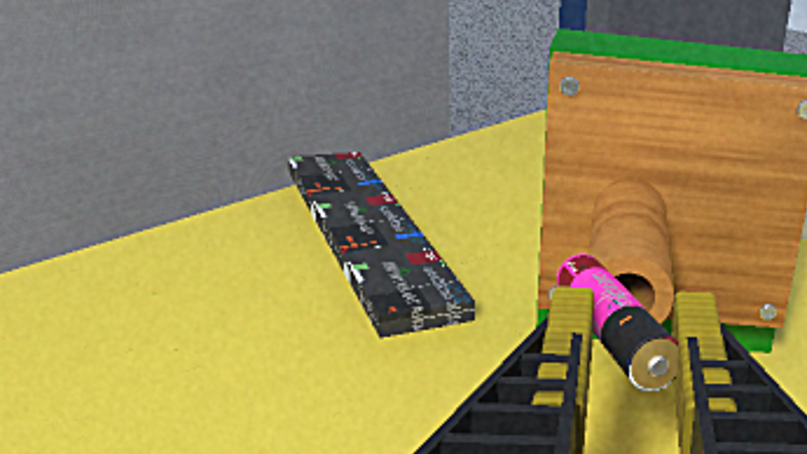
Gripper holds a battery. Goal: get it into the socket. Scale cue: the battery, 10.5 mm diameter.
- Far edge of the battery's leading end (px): (579, 297)
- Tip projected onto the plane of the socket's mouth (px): (580, 269)
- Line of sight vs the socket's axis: 28 deg
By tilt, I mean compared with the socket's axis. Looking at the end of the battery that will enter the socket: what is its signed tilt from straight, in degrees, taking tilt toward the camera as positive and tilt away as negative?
-7°
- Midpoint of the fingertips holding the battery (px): (633, 318)
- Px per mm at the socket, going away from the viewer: 4.0
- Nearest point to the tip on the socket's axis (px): (628, 303)
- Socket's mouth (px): (628, 296)
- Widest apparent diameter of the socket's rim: 53 px
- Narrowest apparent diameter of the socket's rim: 46 px
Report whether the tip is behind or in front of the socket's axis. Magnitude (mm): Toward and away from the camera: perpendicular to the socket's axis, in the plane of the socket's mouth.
In front, 5.9 mm
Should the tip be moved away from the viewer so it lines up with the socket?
Yes
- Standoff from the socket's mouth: 3.2 mm
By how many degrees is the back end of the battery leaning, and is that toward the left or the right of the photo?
20°, toward the right.
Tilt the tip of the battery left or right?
Right
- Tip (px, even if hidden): (579, 276)
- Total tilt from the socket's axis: 21 deg
